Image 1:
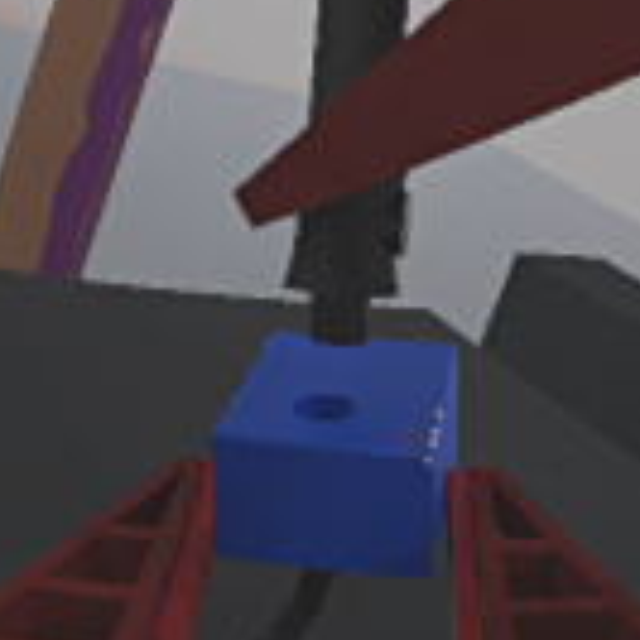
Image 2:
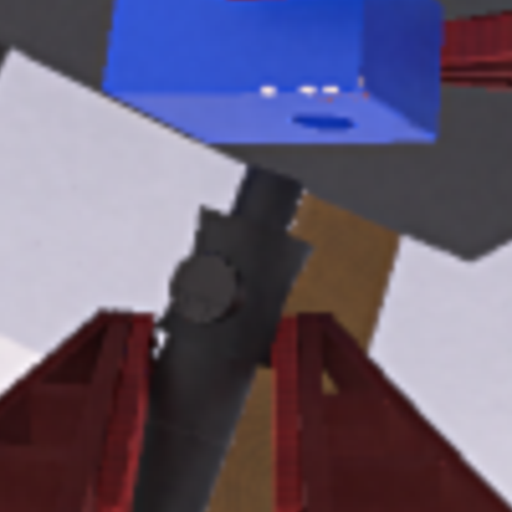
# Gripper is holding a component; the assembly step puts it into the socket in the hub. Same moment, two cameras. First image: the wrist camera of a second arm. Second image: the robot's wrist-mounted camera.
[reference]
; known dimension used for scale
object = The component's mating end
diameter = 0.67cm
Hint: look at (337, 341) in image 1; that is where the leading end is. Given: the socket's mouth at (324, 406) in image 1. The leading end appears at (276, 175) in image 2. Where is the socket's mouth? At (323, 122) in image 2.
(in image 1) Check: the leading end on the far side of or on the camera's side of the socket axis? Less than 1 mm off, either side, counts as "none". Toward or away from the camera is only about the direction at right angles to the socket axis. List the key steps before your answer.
Image 1: leading end at (337, 341), socket at (324, 406)
Image 2: leading end at (276, 175), socket at (323, 122)
Let g be the gap along the axis, d the offset away from image 1's camera, and s the offset to the right in image 1
s ≈ 1.6 mm
In image 1 it looks 7.4 mm out along the axis: 0.89 g + 0.45 d = 7.4
In image 2 it looks -4.6 mm across the axis (right is positive): -0.81 d - 0.58 s = -4.6
Solving: g = 6.0 mm, d = 4.5 mm
=> Far side

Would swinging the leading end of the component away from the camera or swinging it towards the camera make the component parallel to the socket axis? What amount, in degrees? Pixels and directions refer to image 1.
14° away

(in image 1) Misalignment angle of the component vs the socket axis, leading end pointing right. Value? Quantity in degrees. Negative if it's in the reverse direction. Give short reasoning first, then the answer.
Leading end at (337, 341)
30 mm back along its center line: (357, 79)
If it were straight, that would be at (337, 83)
The difference has a component of 21.1 px right
At about 9.13 px/mm, that's 21.1 / 9.13 = 2.3 mm
Its back end leans asin(2.3 / 30) = 4° that way, so its leading end points left
=> -4
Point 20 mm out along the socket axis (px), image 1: (322, 239)
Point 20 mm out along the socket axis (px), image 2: (308, 304)
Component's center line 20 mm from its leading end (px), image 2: (213, 347)
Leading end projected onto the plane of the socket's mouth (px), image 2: (281, 121)
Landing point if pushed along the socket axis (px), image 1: (337, 389)
